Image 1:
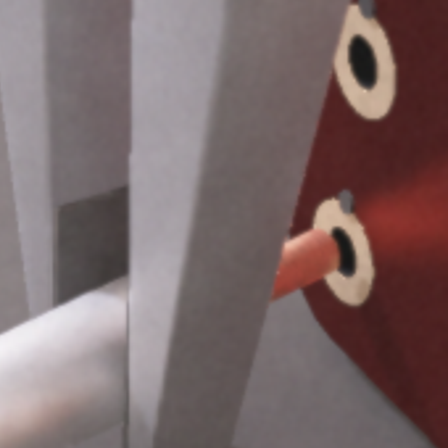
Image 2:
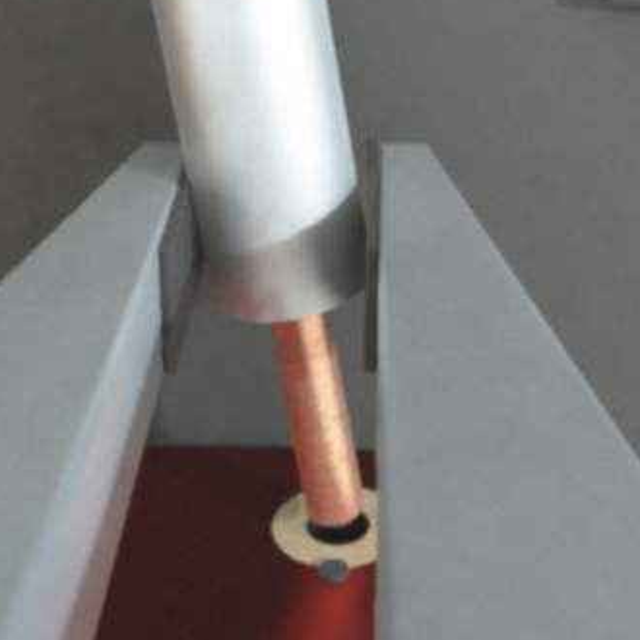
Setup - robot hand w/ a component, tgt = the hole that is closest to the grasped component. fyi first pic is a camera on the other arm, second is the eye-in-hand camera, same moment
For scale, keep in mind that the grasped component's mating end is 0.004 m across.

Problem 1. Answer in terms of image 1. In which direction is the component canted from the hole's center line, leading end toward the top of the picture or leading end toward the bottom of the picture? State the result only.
up
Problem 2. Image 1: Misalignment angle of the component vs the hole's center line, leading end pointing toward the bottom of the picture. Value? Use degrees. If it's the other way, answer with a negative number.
-7
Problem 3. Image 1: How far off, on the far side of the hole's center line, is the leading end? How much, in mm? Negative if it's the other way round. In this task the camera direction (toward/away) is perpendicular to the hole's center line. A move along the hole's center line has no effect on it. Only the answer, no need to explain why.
-0.6
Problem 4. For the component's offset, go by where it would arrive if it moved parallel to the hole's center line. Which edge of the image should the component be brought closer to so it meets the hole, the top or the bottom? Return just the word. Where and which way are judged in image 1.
bottom
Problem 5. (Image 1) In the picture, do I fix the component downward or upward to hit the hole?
Fix it downward in the picture.
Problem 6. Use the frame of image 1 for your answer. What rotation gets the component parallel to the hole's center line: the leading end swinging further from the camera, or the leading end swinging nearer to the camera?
nearer
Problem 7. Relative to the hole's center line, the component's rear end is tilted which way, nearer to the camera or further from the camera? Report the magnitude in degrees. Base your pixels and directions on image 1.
7 deg nearer
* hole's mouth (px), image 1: [343, 252]
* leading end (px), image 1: [328, 248]
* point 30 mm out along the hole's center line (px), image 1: [38, 351]
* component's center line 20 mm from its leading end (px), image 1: [149, 336]
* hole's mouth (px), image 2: [337, 525]
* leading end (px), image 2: [336, 514]
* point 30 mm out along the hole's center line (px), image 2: [338, 129]
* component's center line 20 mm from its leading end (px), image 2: [287, 255]
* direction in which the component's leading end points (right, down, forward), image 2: [0.14, 0.95, 0.28]
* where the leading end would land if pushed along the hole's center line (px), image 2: [336, 534]
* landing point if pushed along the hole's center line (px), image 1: [344, 243]
